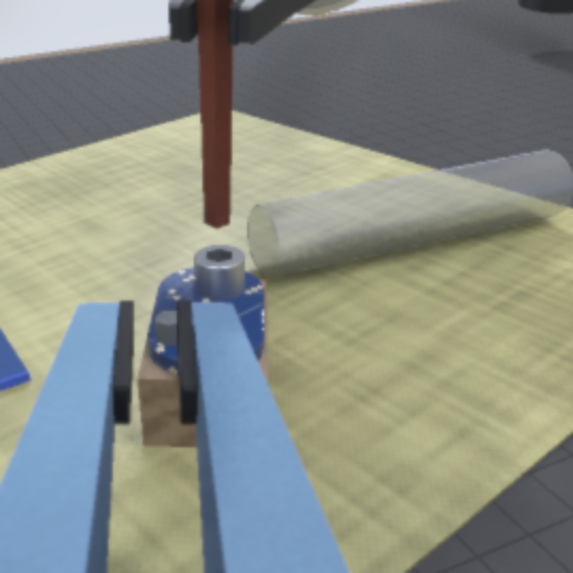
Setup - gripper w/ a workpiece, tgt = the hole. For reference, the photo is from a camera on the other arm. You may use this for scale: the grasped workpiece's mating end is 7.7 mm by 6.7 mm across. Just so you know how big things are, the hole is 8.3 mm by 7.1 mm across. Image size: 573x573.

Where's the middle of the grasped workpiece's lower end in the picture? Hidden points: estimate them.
(217, 219)

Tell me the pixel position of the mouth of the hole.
(219, 255)

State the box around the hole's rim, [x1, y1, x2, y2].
[205, 249, 232, 262]

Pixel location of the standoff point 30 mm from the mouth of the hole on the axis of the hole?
(218, 148)

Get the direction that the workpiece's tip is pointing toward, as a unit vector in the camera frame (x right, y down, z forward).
[0.08, 0.55, 0.83]

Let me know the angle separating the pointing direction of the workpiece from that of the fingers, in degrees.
109 deg

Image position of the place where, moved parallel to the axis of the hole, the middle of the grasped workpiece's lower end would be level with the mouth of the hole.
(217, 262)

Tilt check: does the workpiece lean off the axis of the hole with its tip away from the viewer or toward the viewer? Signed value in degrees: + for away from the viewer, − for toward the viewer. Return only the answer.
24

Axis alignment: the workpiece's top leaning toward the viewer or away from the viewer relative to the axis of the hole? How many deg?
toward, 24 deg

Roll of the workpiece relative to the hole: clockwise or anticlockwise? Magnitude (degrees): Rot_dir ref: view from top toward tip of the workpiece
Hard to tell from this view: somewhere between 24 deg clockwise and 10 deg anticlockwise. A closer look or another angle would help.

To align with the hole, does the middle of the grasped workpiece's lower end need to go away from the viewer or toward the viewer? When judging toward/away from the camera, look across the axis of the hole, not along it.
away

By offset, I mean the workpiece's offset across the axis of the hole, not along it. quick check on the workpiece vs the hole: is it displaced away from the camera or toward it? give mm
toward the camera, 4.2 mm

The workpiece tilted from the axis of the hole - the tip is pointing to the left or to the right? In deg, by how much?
0 deg

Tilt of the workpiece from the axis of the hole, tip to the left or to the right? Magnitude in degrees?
0 deg
